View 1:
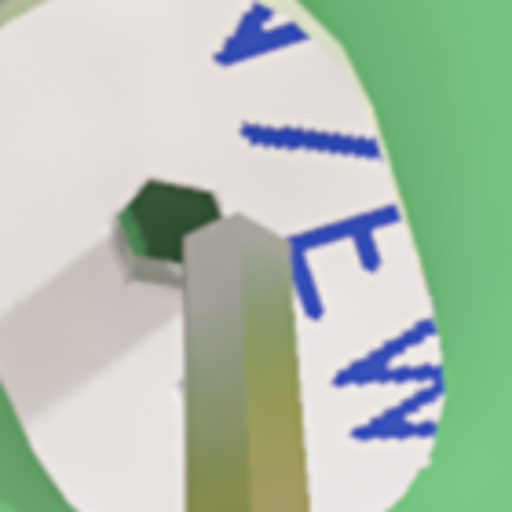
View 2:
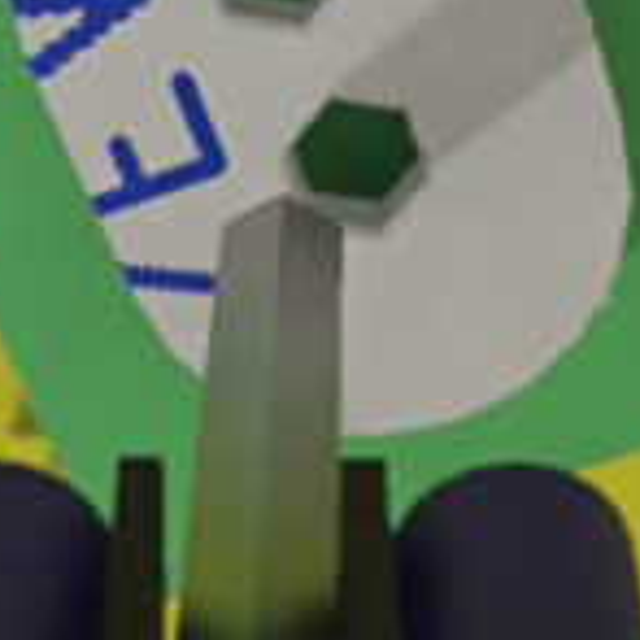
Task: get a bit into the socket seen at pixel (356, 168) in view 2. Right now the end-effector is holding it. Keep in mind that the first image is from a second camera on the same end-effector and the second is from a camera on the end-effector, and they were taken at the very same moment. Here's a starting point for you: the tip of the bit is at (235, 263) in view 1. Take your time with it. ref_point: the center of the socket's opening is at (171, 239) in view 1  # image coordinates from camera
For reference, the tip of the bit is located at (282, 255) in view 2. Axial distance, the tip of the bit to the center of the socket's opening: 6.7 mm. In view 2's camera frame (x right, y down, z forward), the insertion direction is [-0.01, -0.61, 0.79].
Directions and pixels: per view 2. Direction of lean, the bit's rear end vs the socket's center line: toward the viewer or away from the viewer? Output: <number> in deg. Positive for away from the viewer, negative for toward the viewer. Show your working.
If it were straight, the bit would be seen about 25° from end-on
It's seen about 23° from end-on
Its rear end leans 25 - 23 = 2° toward the viewer, so its leading end points away from the viewer
Answer: -2
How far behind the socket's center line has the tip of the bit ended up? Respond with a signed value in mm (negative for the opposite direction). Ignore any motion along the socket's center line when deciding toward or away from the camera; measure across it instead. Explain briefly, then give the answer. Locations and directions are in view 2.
View 2: leading end at (282, 255), socket at (356, 168)
View 1: leading end at (235, 263), socket at (171, 239)
Let g be the gap along the axis, d the offset away from view 2's camera, and s the offset to the right in view 2
s ≈ -3.9 mm
In view 2 it looks 4.2 mm out along the axis: 0.39 g + 0.92 d + 0.03 s = 4.2
In view 1 it looks 1.1 mm out along the axis: 0.43 g - 0.9 d + 0.04 s = 1.1
Solving: g = 6.8 mm, d = 1.8 mm
Answer: +1.8
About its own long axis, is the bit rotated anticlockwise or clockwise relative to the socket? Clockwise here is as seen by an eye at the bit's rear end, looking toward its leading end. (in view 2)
Clockwise
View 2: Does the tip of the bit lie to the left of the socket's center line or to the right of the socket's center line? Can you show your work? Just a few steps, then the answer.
Leading end at (282, 255), socket at (356, 168)
Gap along the axis ≈ 6.7 mm
Pushed straight in, it lands at (283, 200)
Its miss has a component of 73.5 px to the left
Scale that way ≈ 18.86 px/mm
Offset = 73.5 / 18.86 = 3.9 mm
Answer: Left
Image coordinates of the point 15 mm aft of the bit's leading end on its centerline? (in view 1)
(241, 401)
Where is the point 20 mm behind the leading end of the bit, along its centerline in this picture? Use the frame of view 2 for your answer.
(271, 433)
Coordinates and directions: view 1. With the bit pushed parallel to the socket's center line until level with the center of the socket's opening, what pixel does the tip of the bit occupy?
(235, 213)
